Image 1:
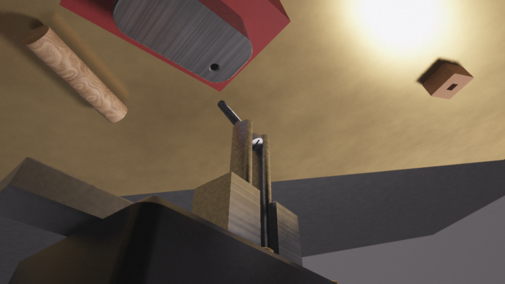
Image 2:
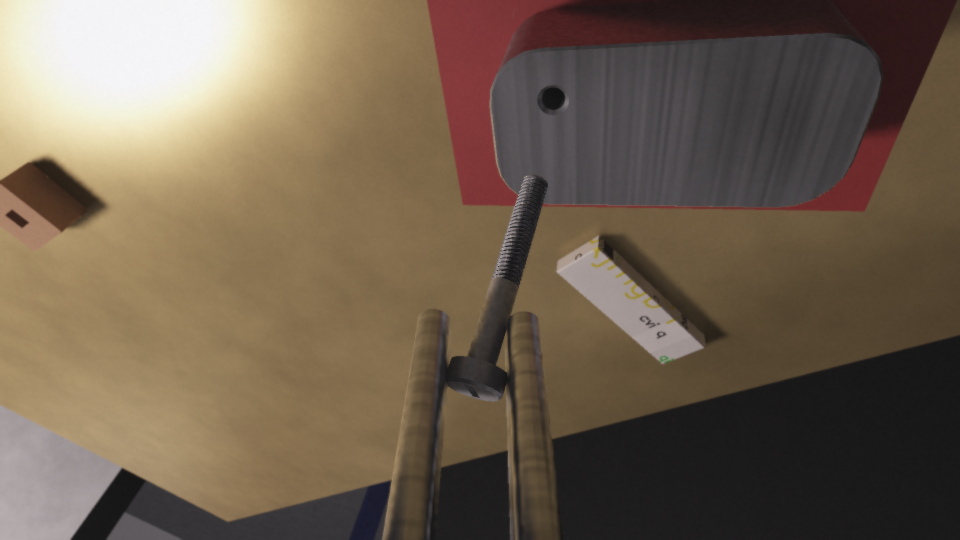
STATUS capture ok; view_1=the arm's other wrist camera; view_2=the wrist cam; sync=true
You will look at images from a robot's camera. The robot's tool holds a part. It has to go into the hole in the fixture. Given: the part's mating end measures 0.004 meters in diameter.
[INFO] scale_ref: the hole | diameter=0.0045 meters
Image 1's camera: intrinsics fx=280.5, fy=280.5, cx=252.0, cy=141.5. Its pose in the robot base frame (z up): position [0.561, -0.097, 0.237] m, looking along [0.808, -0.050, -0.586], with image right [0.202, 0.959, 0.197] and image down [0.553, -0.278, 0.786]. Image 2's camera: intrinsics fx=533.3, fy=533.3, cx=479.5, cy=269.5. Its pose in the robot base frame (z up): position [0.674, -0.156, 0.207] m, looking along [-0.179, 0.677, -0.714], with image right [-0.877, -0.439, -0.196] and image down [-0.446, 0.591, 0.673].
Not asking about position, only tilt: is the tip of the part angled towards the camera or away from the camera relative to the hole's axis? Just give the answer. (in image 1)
away
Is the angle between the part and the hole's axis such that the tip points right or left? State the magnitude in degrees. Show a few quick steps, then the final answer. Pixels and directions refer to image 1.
Tip at (221, 103)
30 mm back along its center line: (252, 140)
If it were straight, that would be at (230, 153)
The difference has a component of 23.7 px right
At about 2.37 px/mm, that's 23.7 / 2.37 = 10.0 mm
Its back end leans asin(10.0 / 30) = 19° that way, so its tip points left
Answer: left, 19 degrees
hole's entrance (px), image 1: (214, 67)
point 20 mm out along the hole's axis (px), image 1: (219, 93)
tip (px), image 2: (535, 182)
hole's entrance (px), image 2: (553, 100)
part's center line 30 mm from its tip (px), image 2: (478, 370)
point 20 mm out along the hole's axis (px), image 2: (540, 156)
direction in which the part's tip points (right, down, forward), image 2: [0.28, -0.86, 0.42]
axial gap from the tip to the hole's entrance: 27.6 mm
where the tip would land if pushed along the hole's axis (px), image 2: (553, 100)
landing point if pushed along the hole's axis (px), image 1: (214, 67)
